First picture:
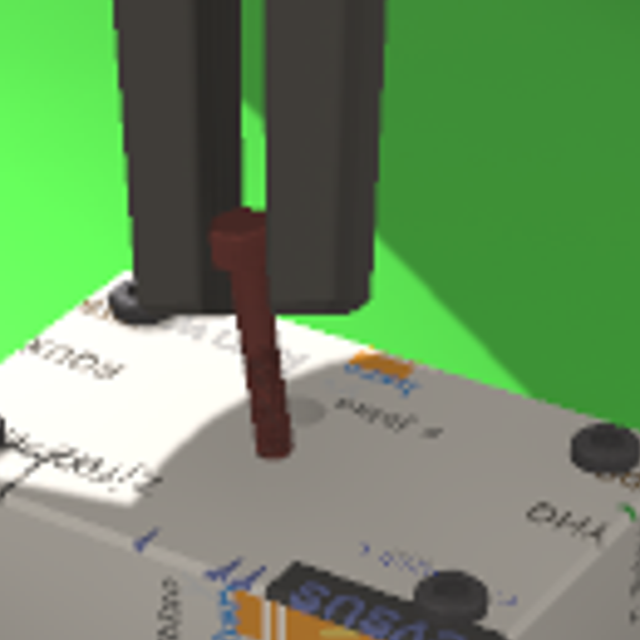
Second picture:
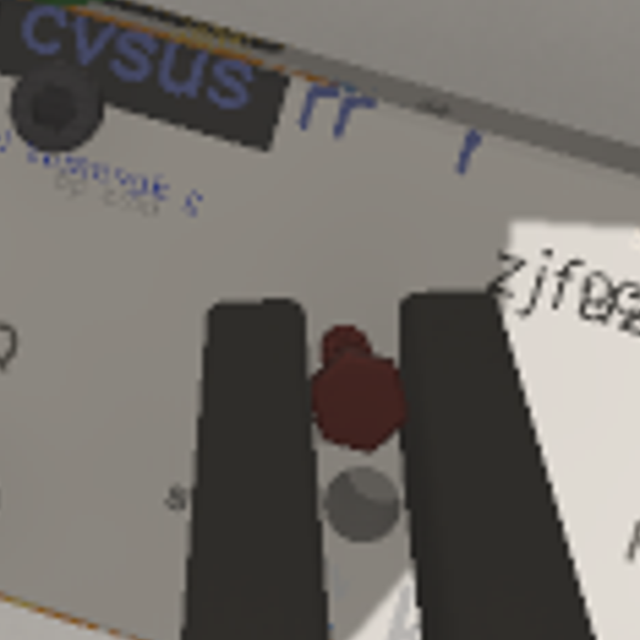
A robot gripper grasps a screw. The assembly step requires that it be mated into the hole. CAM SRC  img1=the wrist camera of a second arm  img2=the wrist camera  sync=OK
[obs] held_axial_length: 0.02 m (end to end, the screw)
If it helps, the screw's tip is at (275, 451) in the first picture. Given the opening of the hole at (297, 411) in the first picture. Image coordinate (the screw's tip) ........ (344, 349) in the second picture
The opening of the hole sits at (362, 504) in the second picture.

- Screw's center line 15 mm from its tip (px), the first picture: (249, 277)
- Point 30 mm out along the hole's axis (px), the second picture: (292, 634)
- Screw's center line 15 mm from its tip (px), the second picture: (355, 390)
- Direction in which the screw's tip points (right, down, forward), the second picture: [0.02, -0.10, 0.99]
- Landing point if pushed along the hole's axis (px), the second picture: (348, 343)
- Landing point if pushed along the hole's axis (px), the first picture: (275, 474)
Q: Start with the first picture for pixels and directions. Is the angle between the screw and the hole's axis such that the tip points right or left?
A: Right
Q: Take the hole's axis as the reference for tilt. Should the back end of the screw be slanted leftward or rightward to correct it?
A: It should be slanted rightward.
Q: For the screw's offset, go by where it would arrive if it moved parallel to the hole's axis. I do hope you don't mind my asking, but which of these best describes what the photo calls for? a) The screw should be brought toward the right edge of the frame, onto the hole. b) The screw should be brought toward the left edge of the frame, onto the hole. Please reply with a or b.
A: a
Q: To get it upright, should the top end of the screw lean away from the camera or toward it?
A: toward
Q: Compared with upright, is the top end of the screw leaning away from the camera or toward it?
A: away
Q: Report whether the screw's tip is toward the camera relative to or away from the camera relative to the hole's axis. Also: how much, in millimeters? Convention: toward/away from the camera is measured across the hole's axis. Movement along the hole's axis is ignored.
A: Toward, 9 mm
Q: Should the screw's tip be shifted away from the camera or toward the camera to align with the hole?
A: Away
